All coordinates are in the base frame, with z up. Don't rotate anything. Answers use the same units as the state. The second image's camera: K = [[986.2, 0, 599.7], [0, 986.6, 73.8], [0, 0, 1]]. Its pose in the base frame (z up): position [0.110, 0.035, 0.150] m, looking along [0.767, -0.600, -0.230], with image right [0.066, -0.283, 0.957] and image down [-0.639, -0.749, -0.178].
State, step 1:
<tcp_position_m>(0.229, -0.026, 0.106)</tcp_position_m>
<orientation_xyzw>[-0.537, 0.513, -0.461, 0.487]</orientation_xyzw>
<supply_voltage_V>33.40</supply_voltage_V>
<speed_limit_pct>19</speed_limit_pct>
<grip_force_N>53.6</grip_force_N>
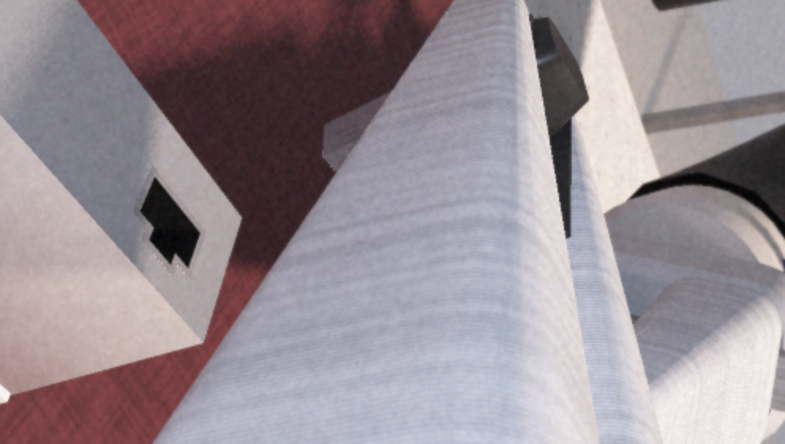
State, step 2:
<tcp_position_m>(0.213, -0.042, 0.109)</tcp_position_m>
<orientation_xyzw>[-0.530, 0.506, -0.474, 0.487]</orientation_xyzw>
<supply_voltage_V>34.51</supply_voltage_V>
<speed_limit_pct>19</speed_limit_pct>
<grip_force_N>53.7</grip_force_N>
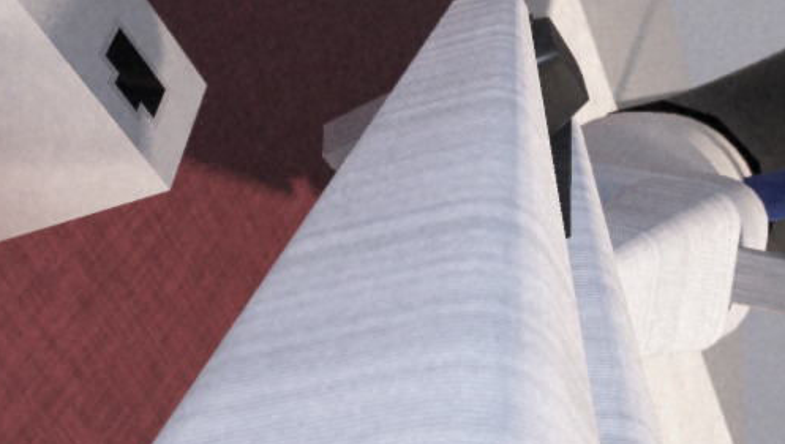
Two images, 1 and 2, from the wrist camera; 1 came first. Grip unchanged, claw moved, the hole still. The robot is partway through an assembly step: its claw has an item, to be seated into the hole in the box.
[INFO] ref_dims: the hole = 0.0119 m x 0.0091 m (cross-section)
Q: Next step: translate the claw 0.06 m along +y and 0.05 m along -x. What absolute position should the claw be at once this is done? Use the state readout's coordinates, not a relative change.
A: (0.163, 0.018, 0.109)
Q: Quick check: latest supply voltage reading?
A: 34.51 V
